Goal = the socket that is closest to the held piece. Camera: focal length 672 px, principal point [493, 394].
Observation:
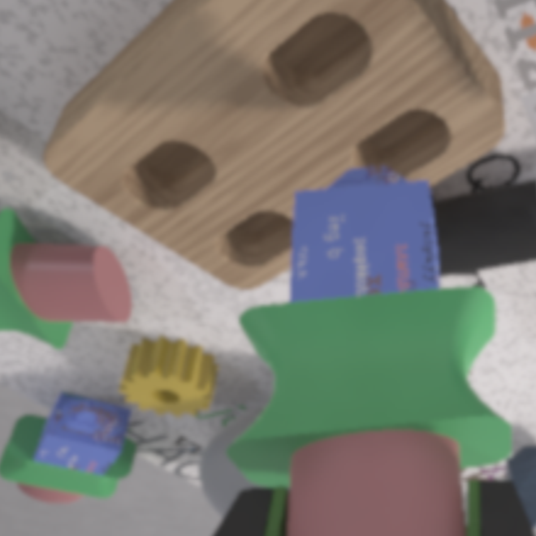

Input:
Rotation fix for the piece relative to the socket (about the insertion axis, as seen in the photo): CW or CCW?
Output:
CCW
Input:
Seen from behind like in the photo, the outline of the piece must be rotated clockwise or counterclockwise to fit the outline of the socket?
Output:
counterclockwise
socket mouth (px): [400, 148]
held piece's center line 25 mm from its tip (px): [371, 257]
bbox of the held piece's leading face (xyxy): [343, 166, 394, 187]
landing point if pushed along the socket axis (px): [372, 133]
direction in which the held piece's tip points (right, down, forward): [-0.11, -0.87, 0.48]
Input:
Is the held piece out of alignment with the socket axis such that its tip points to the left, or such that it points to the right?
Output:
left
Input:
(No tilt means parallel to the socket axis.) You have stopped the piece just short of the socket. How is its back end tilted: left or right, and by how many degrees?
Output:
Right, 3.7°
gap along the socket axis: 16.0 mm
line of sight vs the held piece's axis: 42.6 deg
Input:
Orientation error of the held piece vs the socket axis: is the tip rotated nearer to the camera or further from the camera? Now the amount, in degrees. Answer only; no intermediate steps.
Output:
nearer, 1.5 deg
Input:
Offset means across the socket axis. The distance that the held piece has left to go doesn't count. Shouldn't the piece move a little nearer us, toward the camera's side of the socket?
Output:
No
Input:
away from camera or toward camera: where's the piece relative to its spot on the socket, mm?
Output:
toward camera, 3.7 mm
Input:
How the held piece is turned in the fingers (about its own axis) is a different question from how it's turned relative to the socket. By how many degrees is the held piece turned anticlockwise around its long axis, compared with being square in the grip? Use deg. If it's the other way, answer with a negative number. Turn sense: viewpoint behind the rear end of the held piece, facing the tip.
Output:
-0.1
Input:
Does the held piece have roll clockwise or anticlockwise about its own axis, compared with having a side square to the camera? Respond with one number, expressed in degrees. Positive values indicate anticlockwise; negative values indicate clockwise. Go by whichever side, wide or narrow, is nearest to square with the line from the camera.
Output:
8.9
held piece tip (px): [369, 176]
